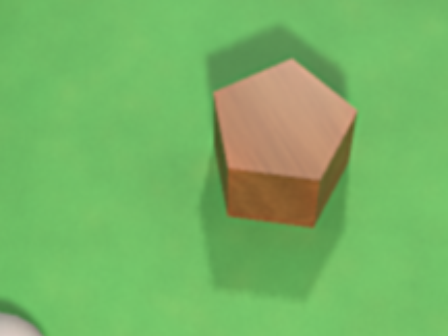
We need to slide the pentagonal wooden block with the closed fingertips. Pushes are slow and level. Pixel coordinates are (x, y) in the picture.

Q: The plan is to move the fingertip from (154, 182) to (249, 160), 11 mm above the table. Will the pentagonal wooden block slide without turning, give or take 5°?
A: Yes
